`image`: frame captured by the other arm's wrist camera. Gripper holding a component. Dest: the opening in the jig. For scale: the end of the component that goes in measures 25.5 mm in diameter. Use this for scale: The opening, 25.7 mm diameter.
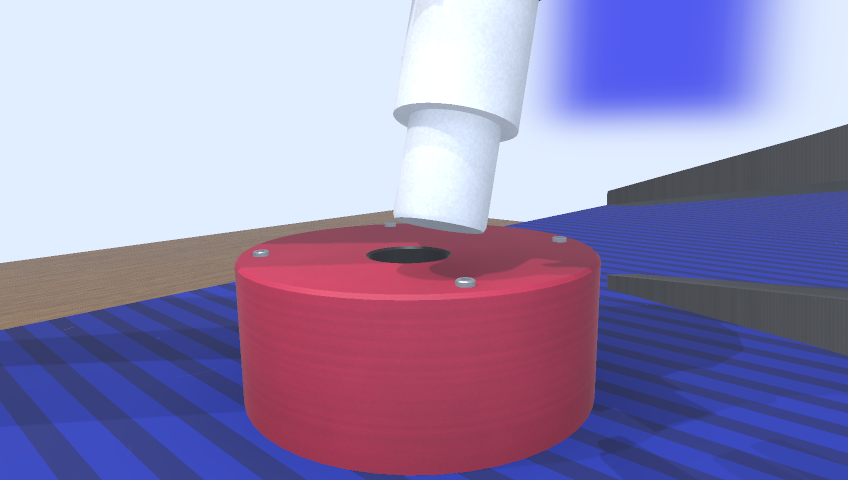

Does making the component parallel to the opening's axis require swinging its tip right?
yes
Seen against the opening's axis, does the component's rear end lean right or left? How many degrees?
right, 10°
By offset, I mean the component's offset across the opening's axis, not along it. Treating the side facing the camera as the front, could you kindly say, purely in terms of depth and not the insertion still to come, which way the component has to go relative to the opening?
Toward the back
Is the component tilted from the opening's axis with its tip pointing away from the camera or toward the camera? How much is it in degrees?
toward, 14°
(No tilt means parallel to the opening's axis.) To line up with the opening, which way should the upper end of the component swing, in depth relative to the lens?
Toward the lens
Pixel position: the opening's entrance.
(408, 254)
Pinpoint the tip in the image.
(438, 225)
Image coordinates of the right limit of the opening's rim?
(448, 253)
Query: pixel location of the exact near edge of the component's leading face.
(442, 221)
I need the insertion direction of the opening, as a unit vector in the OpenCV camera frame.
[0.01, 0.98, 0.18]
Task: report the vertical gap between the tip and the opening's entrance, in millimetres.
12.8 mm
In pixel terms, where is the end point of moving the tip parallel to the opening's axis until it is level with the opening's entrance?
(439, 271)
